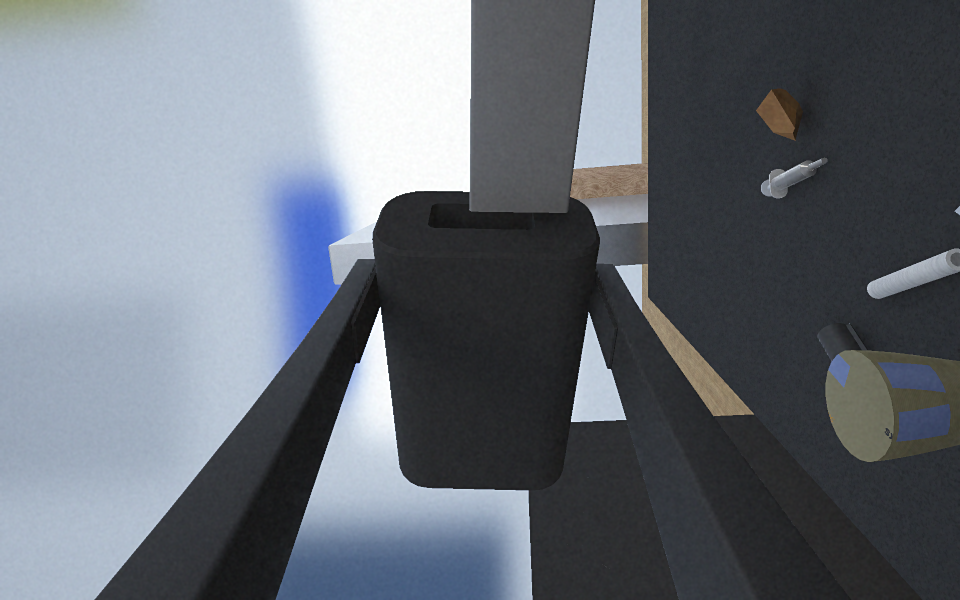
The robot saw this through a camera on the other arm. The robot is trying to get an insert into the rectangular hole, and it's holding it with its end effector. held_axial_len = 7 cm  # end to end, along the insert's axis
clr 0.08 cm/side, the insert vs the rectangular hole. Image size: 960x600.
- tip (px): (517, 201)
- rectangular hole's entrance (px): (481, 216)
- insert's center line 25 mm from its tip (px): (527, 47)
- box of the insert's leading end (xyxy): [469, 191, 568, 213]
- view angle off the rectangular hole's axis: 63 degrees
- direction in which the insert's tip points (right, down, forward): [-0.02, 0.81, 0.59]

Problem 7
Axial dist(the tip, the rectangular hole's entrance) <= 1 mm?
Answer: no
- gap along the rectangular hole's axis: 3 mm
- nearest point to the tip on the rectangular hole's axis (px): (481, 201)
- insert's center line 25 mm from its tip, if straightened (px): (526, 47)
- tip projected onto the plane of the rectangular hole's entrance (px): (516, 216)

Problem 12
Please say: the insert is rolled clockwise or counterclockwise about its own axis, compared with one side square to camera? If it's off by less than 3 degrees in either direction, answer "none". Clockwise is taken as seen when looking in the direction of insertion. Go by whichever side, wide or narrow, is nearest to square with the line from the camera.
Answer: counterclockwise

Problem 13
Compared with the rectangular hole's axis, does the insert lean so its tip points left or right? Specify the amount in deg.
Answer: 0 degrees

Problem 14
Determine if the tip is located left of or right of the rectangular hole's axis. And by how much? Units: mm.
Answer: right, 6 mm

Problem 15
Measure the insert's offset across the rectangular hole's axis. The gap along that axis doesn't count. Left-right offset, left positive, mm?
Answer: -6 mm
